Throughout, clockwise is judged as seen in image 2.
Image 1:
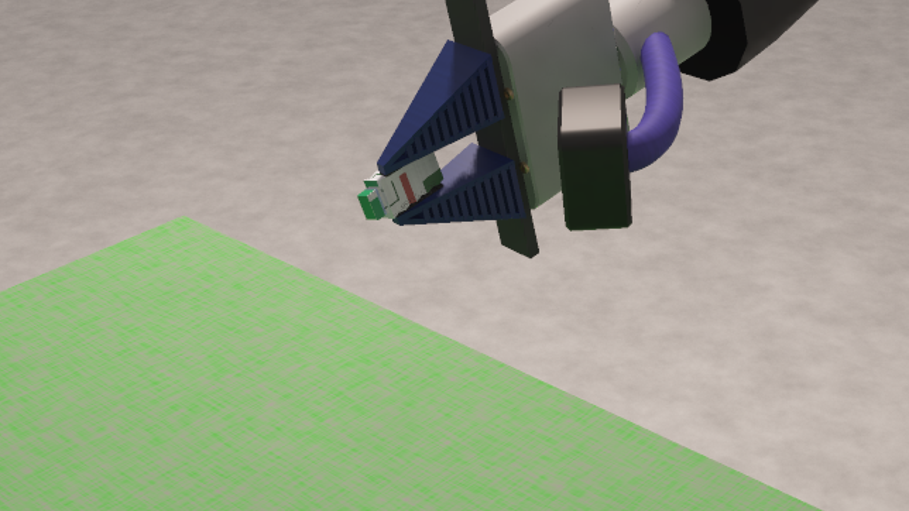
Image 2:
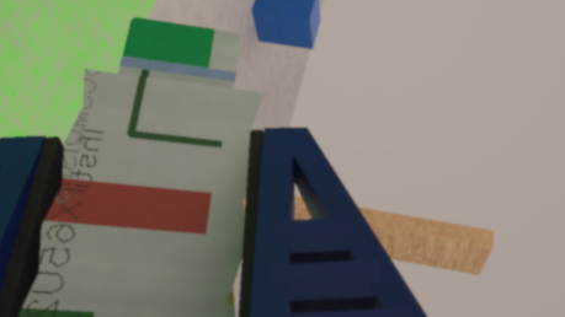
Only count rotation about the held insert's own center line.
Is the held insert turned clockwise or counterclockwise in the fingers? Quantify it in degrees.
13 deg clockwise
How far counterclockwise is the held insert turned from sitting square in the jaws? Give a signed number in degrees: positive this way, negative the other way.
-13
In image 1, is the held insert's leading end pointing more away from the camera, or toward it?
toward
